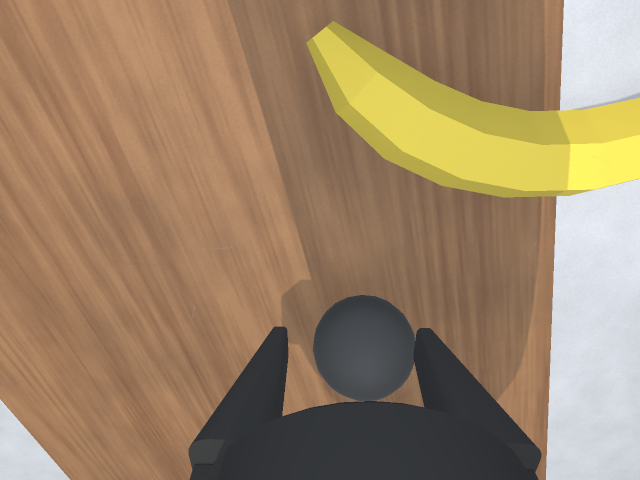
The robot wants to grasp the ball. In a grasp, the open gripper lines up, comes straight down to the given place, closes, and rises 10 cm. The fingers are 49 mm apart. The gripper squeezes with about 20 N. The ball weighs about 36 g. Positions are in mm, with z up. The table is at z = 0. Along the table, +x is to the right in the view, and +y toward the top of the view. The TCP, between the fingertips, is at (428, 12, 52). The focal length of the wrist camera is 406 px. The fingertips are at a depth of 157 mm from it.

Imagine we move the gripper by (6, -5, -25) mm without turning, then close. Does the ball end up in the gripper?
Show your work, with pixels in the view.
Open fingertips: (307, 310) and (417, 311)
Their height above the table: 27 mm
Way in: clear.
The fingers overlap it by 16 mm from their tips.
They meet a corner or a slope.
That's too steep for friction to hold.
Answer: No
